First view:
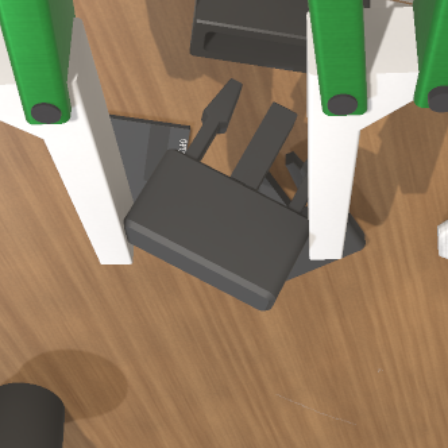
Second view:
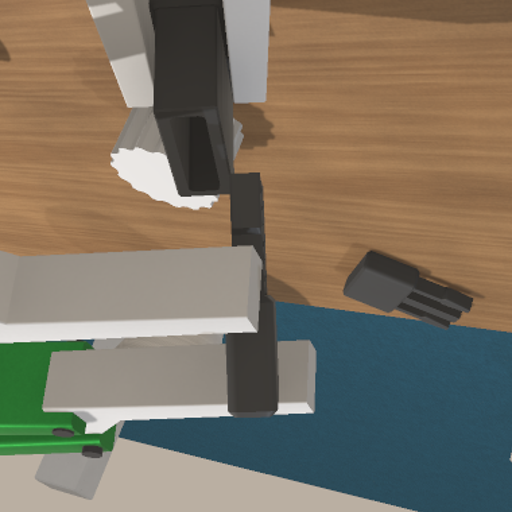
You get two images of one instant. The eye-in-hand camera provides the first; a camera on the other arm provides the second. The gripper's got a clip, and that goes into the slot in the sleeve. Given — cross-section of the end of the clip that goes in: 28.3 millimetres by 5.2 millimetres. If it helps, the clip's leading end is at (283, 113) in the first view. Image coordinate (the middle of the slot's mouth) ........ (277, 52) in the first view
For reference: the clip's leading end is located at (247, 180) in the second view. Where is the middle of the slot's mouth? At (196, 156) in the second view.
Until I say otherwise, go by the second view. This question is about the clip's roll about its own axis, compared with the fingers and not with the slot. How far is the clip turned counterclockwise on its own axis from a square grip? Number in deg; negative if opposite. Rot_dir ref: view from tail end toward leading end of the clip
-15
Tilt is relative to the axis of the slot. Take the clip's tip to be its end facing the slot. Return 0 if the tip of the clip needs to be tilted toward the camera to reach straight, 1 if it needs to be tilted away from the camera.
1
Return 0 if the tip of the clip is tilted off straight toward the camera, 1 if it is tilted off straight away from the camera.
0
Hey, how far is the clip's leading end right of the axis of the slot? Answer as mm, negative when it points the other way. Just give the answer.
9.3
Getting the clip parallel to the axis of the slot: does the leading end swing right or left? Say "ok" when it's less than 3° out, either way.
ok
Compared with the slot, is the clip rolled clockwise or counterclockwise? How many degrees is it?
2° clockwise
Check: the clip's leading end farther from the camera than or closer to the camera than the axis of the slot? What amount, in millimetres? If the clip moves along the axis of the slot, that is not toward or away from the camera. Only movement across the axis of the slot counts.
4.4 mm closer
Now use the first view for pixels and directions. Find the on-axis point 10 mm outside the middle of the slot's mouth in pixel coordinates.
(274, 94)
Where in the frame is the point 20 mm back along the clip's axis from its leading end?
(241, 187)
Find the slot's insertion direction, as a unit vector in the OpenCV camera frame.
[0.07, -0.92, 0.39]
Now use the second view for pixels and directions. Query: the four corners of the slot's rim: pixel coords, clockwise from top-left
(168, 117), (204, 115), (221, 190), (189, 191)
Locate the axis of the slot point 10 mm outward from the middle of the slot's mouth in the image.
(196, 204)
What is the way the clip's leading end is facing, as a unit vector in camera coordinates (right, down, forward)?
[-0.04, -0.99, 0.12]
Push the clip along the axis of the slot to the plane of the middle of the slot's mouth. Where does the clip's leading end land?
(246, 144)
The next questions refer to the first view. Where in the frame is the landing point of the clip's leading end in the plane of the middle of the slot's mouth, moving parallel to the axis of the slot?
(286, 83)
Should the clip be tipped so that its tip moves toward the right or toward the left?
Its tip should move toward the left.
